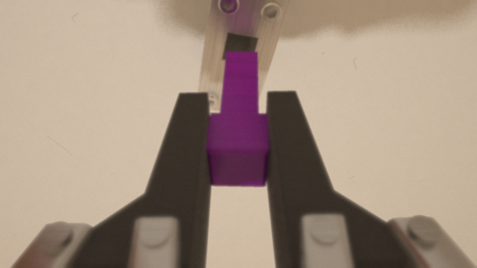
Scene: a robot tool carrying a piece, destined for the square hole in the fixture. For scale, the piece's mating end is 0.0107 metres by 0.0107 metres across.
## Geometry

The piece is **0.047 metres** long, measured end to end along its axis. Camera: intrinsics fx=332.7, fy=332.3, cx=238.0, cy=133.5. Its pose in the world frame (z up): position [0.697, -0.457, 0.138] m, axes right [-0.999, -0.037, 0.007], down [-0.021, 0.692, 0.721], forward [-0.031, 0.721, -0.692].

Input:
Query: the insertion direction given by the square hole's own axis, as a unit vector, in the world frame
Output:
[0.00, 0.00, -1.00]

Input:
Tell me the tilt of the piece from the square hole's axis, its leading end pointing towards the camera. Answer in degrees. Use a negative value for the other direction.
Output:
0

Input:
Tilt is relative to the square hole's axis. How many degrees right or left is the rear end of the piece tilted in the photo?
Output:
2° left.

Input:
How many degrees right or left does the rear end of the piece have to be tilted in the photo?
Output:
2° right.

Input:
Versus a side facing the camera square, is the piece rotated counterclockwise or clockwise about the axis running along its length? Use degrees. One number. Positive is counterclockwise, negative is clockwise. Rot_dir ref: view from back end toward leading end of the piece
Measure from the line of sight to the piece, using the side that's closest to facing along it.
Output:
2

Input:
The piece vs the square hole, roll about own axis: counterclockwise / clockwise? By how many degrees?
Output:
Counterclockwise, 12°

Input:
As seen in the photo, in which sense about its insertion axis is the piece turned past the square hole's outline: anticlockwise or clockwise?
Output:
anticlockwise

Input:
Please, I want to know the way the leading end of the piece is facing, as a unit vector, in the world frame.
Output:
[-0.04, 0.00, -1.00]

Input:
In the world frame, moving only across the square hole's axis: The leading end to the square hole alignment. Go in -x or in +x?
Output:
+x

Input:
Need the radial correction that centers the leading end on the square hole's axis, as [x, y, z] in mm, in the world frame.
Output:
[0.7, -1.7, 0.0]

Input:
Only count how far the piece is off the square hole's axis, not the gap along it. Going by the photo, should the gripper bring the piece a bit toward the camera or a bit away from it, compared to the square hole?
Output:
A bit toward the camera, 1.7 mm.

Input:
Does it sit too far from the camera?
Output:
Yes.
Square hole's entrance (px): (240, 49)
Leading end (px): (242, 65)
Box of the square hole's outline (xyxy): [222, 33, 258, 64]
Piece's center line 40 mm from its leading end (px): (238, 151)
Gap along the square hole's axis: 7.0 mm
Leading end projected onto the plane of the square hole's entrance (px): (241, 53)
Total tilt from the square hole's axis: 2°
